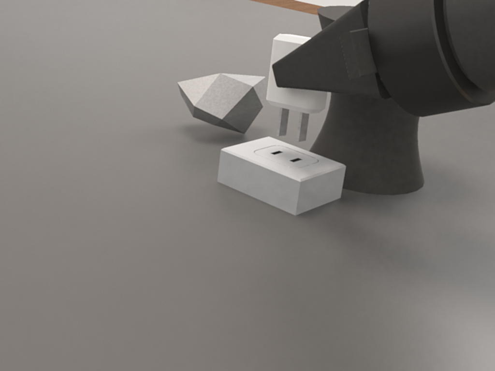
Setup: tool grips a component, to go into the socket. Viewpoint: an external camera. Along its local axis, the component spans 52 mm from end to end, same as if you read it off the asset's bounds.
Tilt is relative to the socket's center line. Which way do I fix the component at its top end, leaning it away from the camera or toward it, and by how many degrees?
Toward the camera, 7°
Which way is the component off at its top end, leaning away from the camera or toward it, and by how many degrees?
Away from the camera, 7°
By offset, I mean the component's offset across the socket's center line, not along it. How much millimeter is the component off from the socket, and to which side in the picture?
1.1 mm to the right
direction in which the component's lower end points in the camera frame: [-0.11, 0.96, 0.25]
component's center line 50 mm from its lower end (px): (303, 40)
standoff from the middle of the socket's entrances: 0.0101 m
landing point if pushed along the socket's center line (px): (288, 157)
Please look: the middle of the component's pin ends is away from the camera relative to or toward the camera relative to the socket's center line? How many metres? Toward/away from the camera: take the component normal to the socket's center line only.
toward, 0.0007 m
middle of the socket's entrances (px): (286, 156)
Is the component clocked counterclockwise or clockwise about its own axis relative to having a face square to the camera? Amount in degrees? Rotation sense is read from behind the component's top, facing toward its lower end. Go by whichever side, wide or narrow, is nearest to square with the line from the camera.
clockwise, 35°
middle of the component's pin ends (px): (291, 138)
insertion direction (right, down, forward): [-0.12, 0.92, 0.37]
